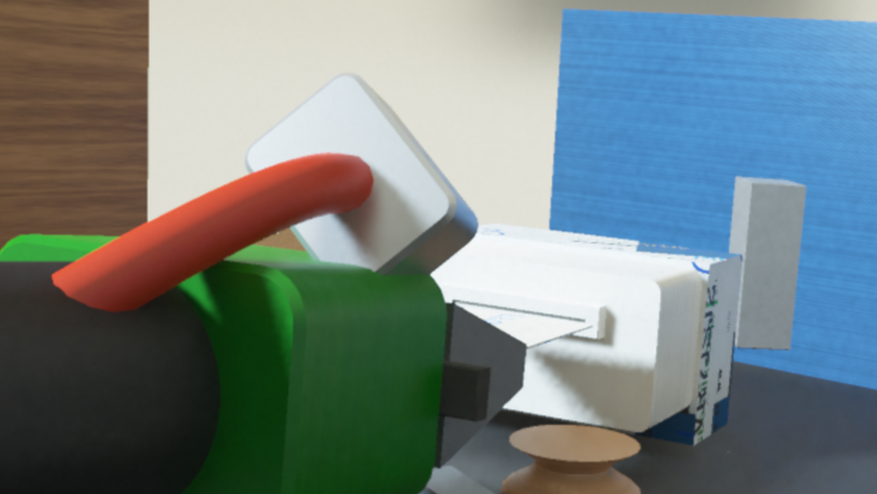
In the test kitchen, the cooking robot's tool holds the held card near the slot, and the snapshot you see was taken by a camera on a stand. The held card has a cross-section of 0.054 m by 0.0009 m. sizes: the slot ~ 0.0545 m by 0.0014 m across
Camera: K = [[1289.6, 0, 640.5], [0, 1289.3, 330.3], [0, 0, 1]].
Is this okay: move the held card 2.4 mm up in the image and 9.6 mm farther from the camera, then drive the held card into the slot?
Yes. It's already straight, so go ahead.
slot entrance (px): [517, 310]
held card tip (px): [522, 316]
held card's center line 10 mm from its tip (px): [509, 320]
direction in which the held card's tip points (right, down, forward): [0.38, -0.14, 0.91]
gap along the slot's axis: 14.8 mm
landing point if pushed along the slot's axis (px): [541, 310]
